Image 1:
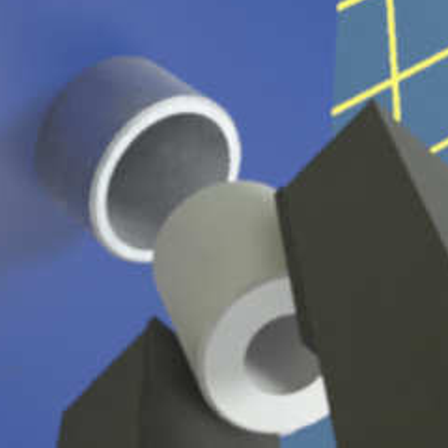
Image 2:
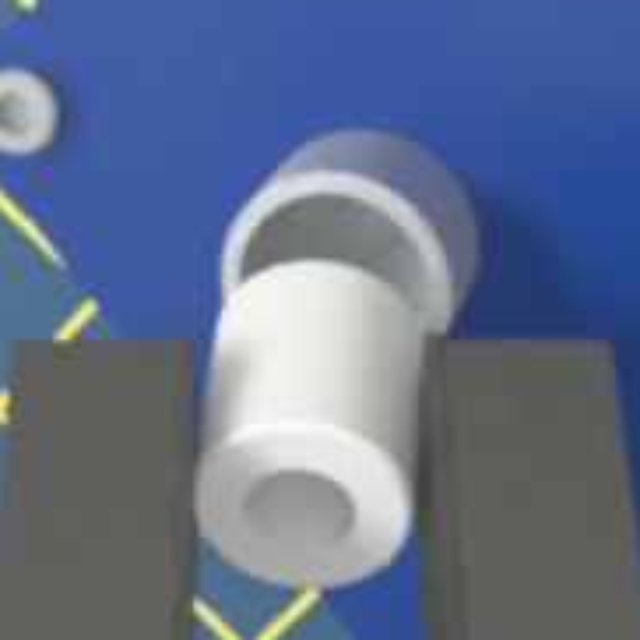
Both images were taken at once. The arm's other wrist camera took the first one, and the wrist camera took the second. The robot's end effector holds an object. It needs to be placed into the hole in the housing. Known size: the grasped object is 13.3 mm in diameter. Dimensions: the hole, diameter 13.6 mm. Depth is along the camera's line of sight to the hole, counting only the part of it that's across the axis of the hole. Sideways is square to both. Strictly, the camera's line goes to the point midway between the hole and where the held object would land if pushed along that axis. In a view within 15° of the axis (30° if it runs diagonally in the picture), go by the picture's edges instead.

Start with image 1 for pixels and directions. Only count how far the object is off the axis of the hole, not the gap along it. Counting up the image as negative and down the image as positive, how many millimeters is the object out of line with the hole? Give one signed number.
+1.7 mm
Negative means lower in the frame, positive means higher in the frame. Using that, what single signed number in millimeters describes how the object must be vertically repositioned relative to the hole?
+1.7 mm
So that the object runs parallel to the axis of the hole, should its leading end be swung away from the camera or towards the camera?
towards
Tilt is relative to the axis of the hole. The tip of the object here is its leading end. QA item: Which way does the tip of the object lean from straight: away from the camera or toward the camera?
The tip leans 17° away from the camera.
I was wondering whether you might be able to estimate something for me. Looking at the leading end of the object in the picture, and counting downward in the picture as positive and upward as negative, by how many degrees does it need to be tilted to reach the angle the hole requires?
+11°
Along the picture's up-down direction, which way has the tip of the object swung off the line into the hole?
Upward
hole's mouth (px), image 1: (170, 182)
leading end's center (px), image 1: (229, 254)
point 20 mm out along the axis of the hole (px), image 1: (314, 294)
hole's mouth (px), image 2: (333, 288)
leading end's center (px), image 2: (320, 343)
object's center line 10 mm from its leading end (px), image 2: (307, 452)
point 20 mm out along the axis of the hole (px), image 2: (253, 401)
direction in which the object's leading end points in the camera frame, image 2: [0.11, -0.53, 0.84]
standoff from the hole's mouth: 10.4 mm
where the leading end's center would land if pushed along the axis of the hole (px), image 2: (357, 288)
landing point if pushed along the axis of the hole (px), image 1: (161, 198)
